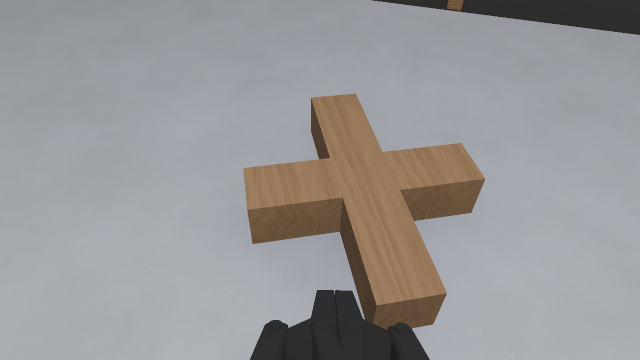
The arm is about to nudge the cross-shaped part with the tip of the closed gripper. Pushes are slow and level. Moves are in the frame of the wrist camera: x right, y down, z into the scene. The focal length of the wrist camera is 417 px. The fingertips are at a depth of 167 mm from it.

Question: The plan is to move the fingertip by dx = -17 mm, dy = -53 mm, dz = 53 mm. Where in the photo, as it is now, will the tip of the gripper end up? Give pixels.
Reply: (298, 178)

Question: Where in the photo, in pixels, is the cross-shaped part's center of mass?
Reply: (361, 191)

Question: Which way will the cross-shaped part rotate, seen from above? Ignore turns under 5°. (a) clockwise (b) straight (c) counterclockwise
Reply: a

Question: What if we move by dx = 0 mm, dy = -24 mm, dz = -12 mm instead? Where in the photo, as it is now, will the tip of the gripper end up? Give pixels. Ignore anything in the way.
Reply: (335, 256)
